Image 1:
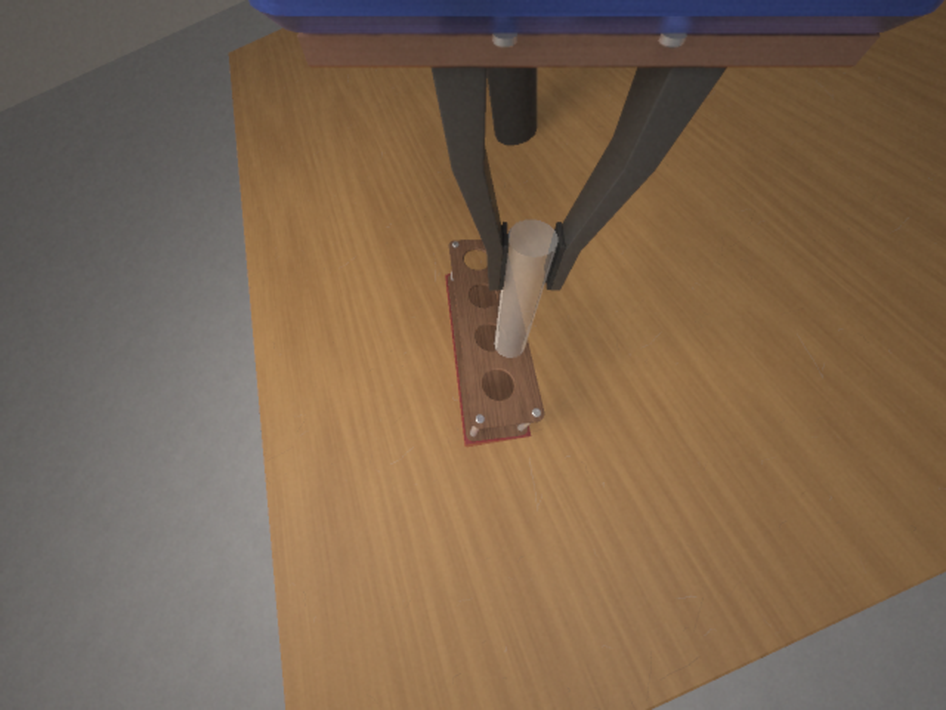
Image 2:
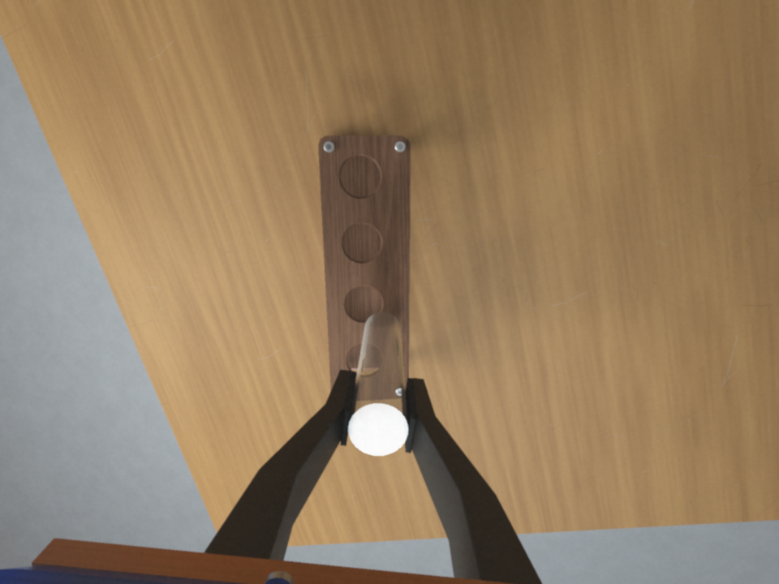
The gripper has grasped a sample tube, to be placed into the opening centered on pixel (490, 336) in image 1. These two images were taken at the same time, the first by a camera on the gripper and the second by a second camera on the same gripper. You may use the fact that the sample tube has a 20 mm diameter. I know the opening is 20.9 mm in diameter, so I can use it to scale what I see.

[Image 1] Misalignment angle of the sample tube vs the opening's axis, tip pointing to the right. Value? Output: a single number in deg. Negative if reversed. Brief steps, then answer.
Tip at (509, 344)
50 mm back along its center line: (518, 302)
If it were straight, that would be at (528, 302)
The difference has a component of 8.7 px to the left
At about 1.91 px/mm, that's 8.7 / 1.91 = 4.6 mm
Its back end leans asin(4.6 / 50) = 5° that way, so its tip points to the right
=> 5
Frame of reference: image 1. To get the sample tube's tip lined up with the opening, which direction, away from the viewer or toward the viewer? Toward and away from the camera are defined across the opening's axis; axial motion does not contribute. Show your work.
Image 1: tip at (509, 344), opening at (490, 336)
Image 2: tip at (382, 328), opening at (363, 304)
Let g be the gap along the axis, d the offset away from image 1's camera, and s the offset to the right in image 1
s ≈ 14.1 mm
In image 1 it looks -1.4 mm out along the axis: 0.48 g + 0.87 d - 0.06 s = -1.4
In image 2 it looks 14.6 mm out along the axis: 0.31 g - 0.8 d + 0.51 s = 14.6
Solving: g = 9.2 mm, d = -5.7 mm
=> away
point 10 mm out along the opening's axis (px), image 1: (492, 329)
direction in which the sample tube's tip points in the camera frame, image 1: [0.00, 0.45, 0.89]
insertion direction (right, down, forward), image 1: [-0.10, 0.45, 0.89]
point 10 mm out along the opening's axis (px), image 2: (364, 309)
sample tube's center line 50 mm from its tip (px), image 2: (380, 368)
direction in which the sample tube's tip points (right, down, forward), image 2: [0.00, -0.27, 0.96]
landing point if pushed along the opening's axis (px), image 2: (381, 322)
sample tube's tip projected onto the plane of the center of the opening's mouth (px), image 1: (507, 350)
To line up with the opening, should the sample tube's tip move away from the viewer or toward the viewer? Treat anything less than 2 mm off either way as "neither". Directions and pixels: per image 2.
toward
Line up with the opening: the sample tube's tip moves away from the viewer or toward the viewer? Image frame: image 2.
toward
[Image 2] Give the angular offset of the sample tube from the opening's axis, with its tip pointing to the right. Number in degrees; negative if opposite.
5
